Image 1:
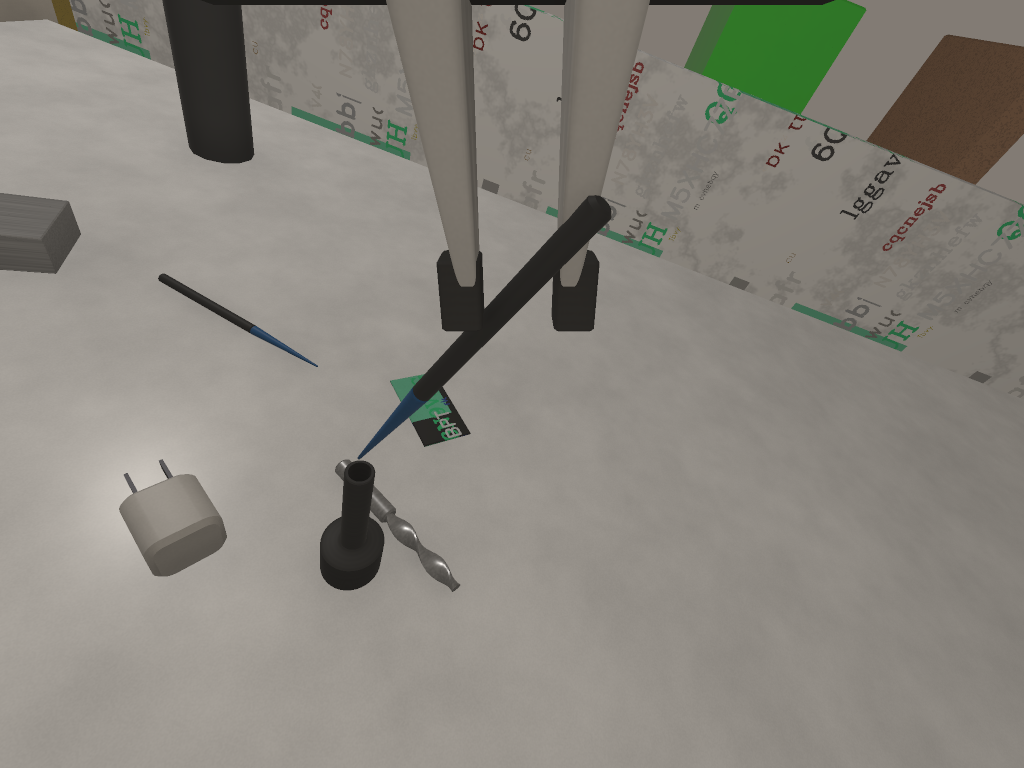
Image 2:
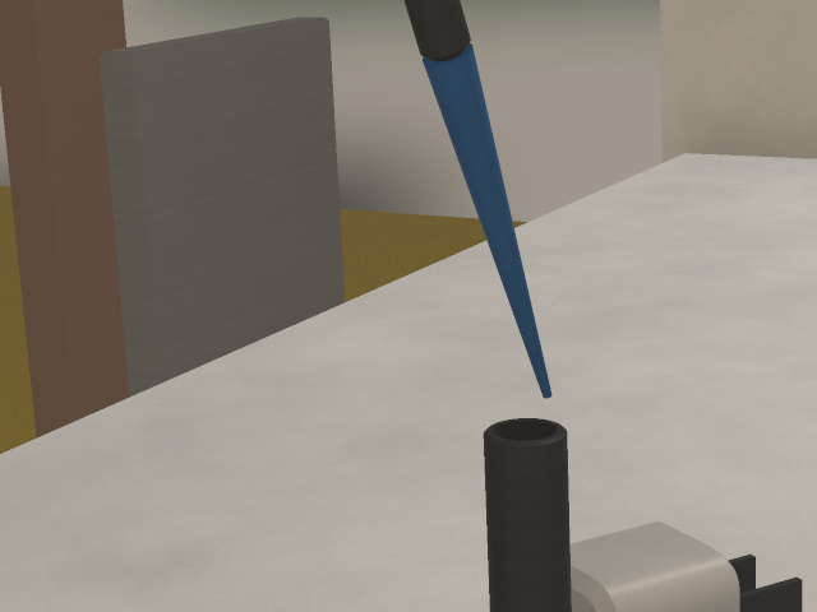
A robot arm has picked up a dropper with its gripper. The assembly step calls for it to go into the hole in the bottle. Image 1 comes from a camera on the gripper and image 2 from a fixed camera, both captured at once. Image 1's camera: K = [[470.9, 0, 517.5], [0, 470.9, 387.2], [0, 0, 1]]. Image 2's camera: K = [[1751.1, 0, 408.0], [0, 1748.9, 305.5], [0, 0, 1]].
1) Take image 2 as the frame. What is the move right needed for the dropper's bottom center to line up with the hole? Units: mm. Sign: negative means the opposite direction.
-2.9

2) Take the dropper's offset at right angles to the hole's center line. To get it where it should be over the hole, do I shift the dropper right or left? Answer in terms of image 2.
left

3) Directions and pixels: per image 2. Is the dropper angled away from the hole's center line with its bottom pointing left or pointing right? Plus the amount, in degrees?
right, 12 degrees

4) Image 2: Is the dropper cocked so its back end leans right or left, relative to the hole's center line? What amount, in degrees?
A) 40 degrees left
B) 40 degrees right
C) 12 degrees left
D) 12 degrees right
C

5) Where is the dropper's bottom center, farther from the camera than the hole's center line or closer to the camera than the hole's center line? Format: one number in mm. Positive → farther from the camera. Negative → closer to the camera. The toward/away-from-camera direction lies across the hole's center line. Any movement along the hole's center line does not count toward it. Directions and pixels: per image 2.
0.5

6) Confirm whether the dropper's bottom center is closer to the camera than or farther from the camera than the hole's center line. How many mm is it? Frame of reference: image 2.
farther, 0.5 mm

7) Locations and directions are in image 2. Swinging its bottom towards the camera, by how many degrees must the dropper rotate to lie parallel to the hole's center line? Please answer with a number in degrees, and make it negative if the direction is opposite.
18

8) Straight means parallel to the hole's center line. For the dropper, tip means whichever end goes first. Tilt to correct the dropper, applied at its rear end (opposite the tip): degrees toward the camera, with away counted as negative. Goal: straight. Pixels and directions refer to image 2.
-18°
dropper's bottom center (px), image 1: [359, 458]
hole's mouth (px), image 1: [359, 471]
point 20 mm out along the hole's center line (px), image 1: [363, 437]
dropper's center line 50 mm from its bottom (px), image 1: [423, 390]
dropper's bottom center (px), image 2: [547, 395]
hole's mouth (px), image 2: [525, 430]
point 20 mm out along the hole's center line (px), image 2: [520, 276]
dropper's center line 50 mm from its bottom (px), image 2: [443, 39]
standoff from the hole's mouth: 4.3 mm
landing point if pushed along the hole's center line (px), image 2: [548, 428]
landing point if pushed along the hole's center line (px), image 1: [358, 465]
